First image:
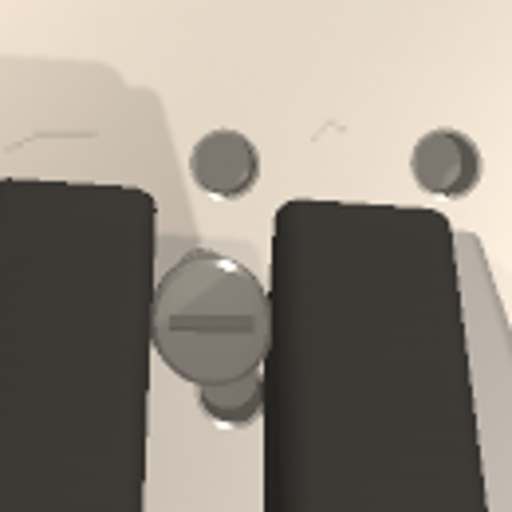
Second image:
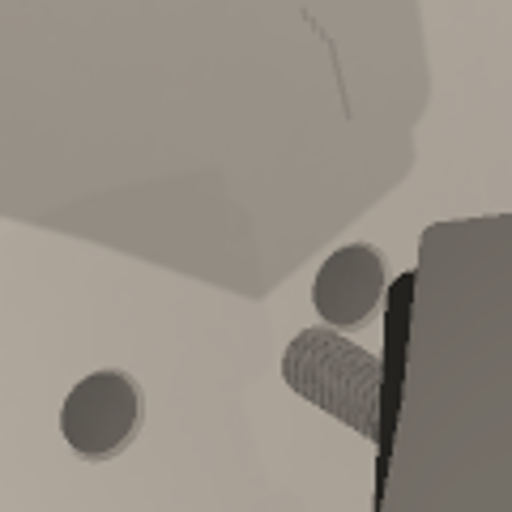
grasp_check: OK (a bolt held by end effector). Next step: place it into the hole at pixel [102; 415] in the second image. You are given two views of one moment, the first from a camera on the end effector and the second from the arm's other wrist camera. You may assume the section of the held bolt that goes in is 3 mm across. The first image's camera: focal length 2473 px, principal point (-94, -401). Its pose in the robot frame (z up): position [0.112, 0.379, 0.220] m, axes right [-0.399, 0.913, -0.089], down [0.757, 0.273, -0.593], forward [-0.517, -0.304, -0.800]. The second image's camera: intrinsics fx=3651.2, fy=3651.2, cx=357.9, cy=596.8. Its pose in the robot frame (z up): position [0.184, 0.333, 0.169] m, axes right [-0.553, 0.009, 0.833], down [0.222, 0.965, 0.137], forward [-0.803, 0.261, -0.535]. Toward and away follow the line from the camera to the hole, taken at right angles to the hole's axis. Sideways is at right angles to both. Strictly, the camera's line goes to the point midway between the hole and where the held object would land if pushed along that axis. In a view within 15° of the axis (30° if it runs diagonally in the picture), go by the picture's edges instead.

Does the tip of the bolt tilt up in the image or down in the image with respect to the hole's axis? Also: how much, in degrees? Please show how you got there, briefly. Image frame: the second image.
Tip at (310, 359)
10 mm back along its center line: (441, 441)
If it were straight, that would be at (446, 439)
The difference has a component of 4.0 px down in the image
At about 25.83 px/mm, that's 4.0 / 25.83 = 0.2 mm
Its rear end leans asin(0.2 / 10) = 1° that way, so its tip points up in the image
=> Up, 1 degree
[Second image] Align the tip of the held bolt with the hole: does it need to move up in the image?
No
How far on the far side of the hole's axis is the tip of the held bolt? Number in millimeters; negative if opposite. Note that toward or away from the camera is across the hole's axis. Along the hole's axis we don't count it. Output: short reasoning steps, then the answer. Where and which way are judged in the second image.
Tip at (310, 359), hole at (102, 415)
Gap along the axis ≈ 6.2 mm
Pushed straight in, it lands at (232, 313)
Its miss has a component of 55.7 px away from the camera
Scale that way ≈ 19.37 px/mm
Offset = 55.7 / 19.37 = 2.9 mm
=> 2.9
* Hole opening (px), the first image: (231, 392)
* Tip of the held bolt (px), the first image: (202, 274)
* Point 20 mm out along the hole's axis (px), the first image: (244, 439)
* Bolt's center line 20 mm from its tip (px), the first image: (209, 313)
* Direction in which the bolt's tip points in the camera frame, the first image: [0.10, 0.17, 0.98]
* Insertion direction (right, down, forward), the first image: [0.10, 0.20, 0.98]
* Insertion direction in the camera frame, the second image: [-0.54, -0.36, 0.76]
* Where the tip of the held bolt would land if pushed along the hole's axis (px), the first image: (200, 266)
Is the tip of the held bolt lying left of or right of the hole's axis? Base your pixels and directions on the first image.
Left
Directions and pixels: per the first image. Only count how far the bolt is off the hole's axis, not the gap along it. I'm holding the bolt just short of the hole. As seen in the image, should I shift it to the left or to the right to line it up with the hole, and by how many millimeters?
To the right, 1.6 mm
